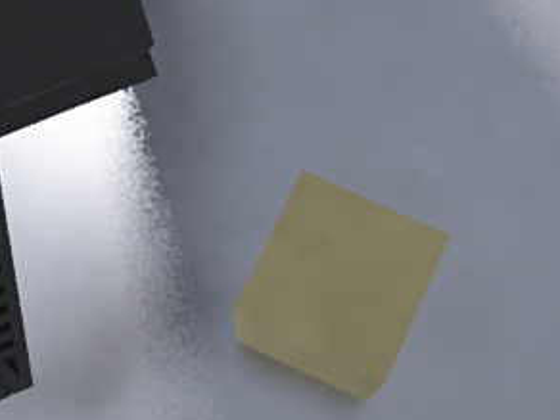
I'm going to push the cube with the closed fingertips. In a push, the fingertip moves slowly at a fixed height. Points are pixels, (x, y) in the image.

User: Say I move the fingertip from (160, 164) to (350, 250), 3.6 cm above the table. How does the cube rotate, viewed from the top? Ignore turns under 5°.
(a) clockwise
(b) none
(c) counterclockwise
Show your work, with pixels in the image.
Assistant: In the image, it goes mostly right.
The center of mass is at (335, 292). Projected to the push's height, it's at (339, 281).
The push's line passes above the center of mass.
Pushing right, above the center of mass, turns it clockwise.
Answer: a
